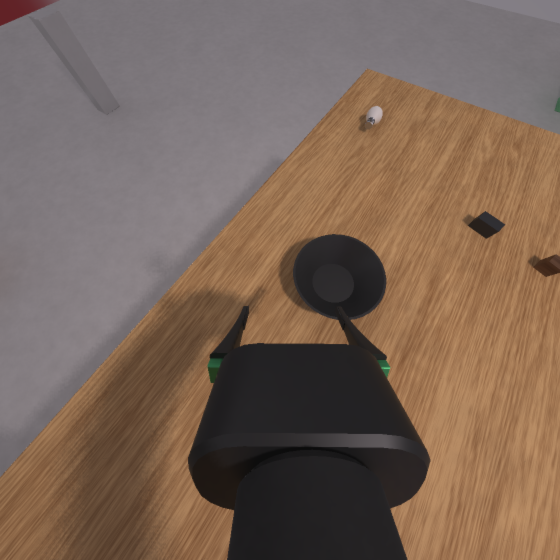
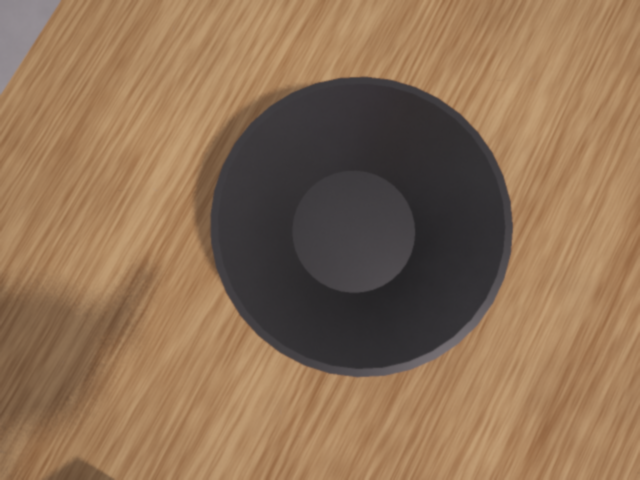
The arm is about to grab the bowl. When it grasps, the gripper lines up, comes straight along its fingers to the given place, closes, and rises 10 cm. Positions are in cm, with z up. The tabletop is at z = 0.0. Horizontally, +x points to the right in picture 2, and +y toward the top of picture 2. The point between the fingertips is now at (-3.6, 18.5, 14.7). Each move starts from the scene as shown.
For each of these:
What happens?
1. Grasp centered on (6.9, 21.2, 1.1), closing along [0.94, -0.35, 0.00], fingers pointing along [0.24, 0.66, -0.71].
A finger hits the bowl on the way in.
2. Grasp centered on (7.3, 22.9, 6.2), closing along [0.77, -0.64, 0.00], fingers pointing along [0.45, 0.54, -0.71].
The fingers miss it, and close on air.
